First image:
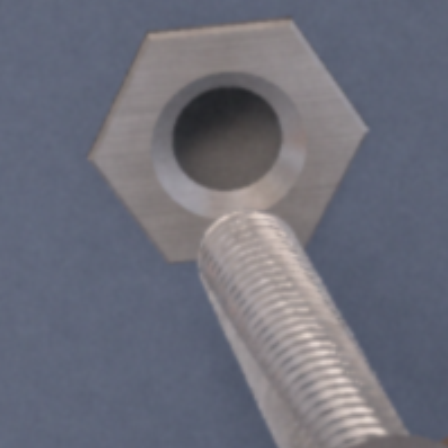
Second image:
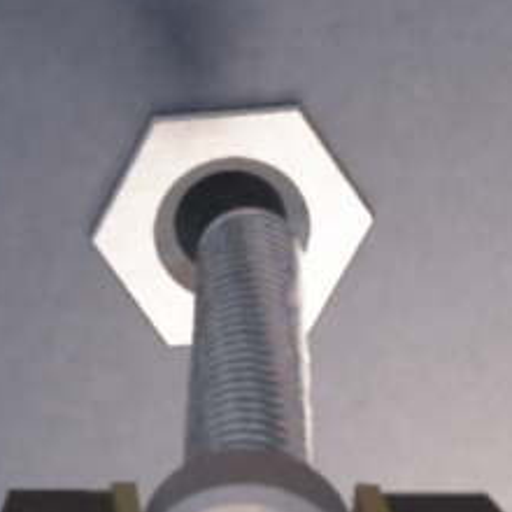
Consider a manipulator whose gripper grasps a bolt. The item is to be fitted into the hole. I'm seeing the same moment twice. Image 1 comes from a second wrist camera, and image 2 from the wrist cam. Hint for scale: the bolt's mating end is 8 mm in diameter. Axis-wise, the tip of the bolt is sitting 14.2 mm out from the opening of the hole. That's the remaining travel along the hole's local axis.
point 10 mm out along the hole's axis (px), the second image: [243, 279]
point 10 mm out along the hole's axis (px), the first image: [240, 189]
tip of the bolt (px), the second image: [249, 254]
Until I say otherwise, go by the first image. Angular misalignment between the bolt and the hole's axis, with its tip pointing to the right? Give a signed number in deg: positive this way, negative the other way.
-6
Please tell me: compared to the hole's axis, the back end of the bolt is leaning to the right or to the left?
right
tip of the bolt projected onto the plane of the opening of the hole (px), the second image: [232, 187]
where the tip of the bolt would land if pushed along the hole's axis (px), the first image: [229, 189]
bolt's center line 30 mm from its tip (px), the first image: [334, 425]
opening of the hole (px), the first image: [228, 146]
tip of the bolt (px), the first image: [245, 253]
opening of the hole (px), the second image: [232, 230]
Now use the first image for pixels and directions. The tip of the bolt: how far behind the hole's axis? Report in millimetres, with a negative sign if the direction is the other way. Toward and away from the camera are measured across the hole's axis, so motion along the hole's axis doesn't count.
+3.6
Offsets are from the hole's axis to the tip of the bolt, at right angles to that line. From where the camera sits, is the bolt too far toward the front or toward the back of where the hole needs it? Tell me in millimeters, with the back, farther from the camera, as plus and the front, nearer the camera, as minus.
+3.6 mm
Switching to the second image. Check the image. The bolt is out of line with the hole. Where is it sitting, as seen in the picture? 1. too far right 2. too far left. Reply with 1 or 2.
1
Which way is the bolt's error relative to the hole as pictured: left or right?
Right
